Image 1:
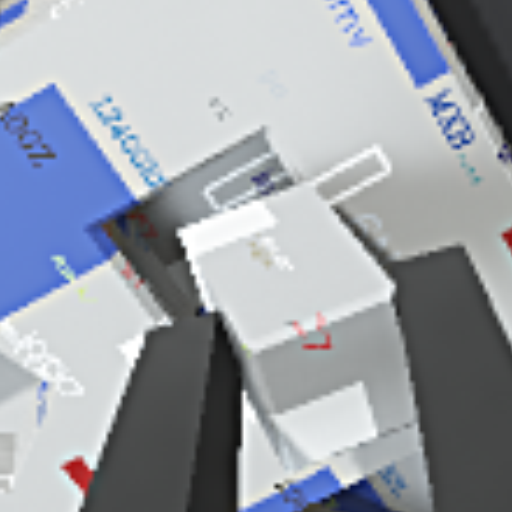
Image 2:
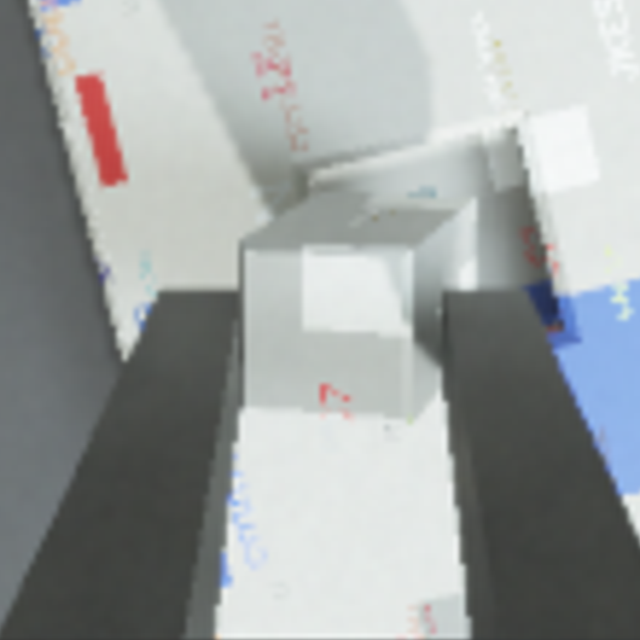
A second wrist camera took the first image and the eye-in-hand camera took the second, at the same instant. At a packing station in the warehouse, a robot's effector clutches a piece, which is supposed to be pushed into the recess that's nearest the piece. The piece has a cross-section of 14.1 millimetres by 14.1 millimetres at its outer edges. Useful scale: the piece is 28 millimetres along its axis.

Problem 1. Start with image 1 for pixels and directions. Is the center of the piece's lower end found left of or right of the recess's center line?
Right
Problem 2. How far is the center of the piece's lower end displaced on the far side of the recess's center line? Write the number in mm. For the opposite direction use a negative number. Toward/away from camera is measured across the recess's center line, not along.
-2
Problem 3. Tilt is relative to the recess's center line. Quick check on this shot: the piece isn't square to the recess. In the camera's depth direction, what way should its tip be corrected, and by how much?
Toward the camera, 5°
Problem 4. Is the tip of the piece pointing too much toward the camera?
No
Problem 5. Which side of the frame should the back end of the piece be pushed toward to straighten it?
Left
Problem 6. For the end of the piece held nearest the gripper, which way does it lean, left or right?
right
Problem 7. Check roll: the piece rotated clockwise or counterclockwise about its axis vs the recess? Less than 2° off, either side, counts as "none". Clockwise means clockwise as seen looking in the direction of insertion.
Clockwise
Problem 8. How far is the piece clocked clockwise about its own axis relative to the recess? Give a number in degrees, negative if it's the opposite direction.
15
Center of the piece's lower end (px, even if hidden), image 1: (261, 261)
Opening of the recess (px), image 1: (230, 256)
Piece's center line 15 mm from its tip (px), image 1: (301, 322)
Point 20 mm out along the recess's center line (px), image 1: (241, 359)
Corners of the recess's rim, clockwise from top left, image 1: (99, 231), (264, 139), (356, 281), (199, 364)
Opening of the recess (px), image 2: (436, 254)
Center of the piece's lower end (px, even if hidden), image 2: (399, 270)
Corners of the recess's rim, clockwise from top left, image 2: (305, 174), (517, 123), (566, 333), (357, 381)
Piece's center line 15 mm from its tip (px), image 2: (361, 302)
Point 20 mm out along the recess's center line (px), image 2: (438, 285)
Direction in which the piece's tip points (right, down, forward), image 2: [0.24, -0.20, 0.95]
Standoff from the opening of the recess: 5 mm
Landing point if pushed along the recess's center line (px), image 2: (399, 263)
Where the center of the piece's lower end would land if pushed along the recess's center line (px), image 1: (258, 240)
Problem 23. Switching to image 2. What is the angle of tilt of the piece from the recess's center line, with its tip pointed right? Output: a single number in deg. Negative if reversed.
12
